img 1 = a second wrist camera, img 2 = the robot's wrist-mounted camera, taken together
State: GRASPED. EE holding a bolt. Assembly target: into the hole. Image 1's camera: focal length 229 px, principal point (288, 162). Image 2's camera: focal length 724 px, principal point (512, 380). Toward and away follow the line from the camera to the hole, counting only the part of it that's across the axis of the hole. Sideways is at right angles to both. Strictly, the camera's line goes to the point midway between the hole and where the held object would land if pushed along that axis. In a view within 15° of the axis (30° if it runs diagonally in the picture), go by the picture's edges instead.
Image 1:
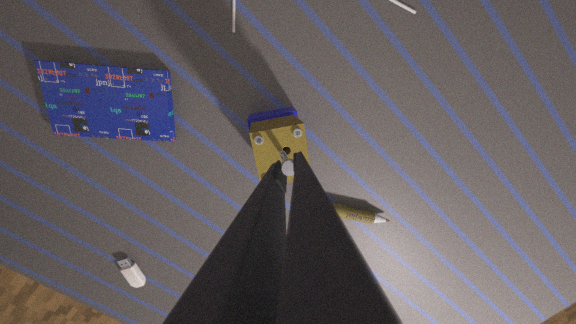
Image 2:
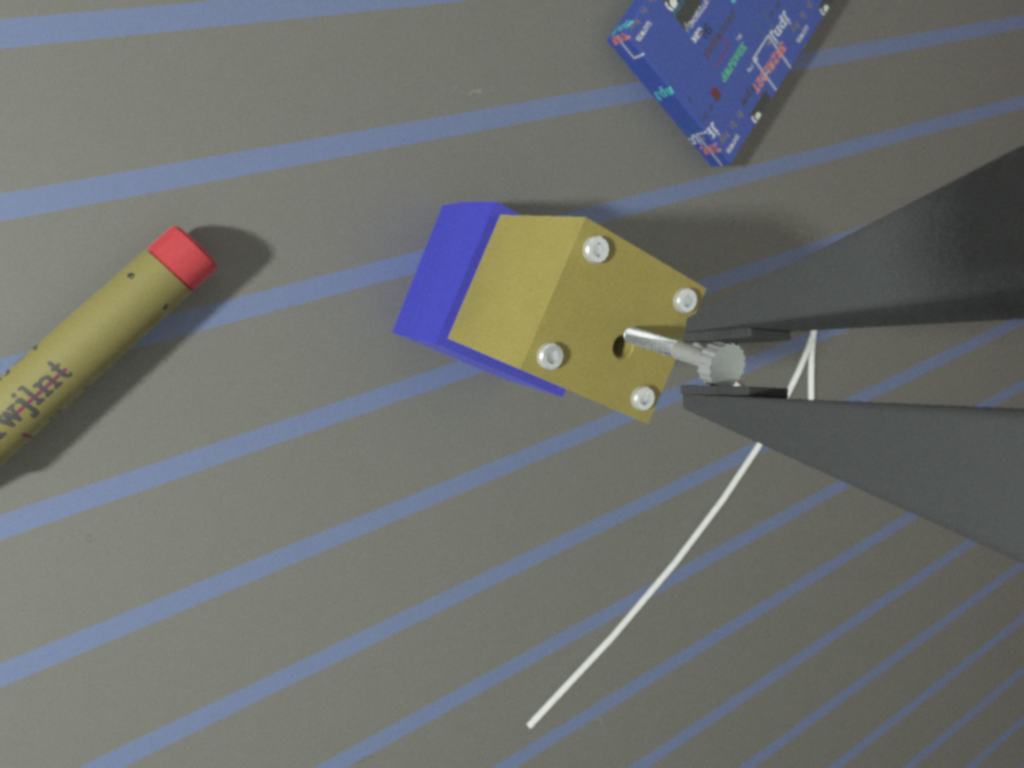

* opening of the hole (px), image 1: (286, 150)
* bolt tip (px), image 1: (282, 152)
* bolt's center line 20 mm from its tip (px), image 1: (286, 161)
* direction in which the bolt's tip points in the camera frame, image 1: [-0.15, -0.29, 0.94]
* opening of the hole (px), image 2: (623, 346)
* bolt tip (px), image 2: (630, 334)
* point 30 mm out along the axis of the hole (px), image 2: (706, 371)
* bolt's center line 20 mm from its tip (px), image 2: (684, 352)
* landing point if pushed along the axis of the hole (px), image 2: (626, 333)
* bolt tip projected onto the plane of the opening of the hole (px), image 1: (282, 152)
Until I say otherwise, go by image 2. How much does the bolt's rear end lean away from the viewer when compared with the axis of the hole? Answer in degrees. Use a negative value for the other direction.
1
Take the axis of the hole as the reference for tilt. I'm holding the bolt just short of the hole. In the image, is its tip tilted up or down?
Up
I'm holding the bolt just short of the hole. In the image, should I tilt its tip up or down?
Down
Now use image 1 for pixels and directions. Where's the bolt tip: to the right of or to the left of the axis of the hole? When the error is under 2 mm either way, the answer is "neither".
left
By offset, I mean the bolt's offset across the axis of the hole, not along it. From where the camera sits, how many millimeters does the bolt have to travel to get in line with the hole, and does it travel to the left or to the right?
3 mm, to the right
